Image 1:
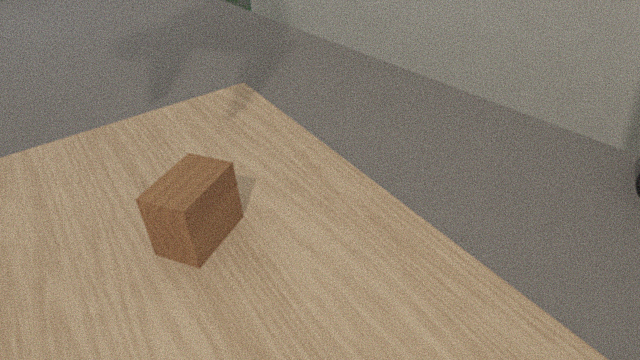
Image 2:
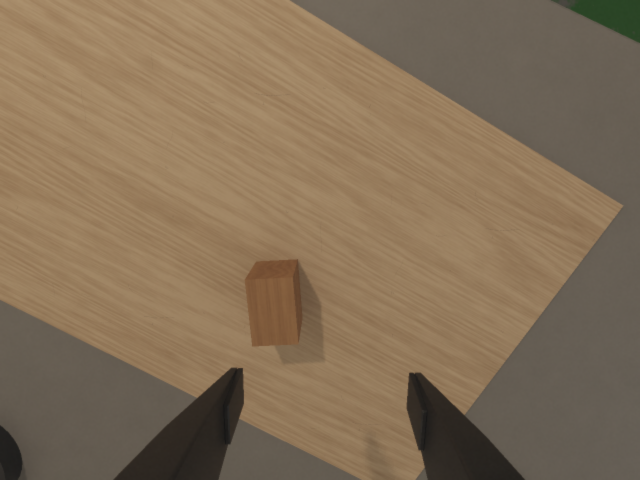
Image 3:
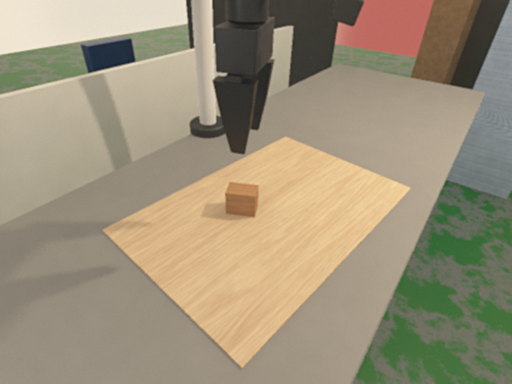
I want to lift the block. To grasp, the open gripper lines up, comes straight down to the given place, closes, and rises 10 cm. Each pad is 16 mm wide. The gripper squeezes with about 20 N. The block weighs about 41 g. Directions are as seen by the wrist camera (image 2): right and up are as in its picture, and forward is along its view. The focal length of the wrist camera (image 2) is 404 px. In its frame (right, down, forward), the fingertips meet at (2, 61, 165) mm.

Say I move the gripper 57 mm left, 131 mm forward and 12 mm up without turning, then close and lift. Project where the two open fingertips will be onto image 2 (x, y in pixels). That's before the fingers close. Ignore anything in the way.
(199, 305) and (290, 307)

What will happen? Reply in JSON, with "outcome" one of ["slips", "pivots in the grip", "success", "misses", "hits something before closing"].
{"outcome": "hits something before closing"}

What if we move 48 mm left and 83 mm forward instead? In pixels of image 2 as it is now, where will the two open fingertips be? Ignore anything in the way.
(190, 337) and (299, 339)

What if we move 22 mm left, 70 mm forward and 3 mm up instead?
(229, 337) and (344, 340)
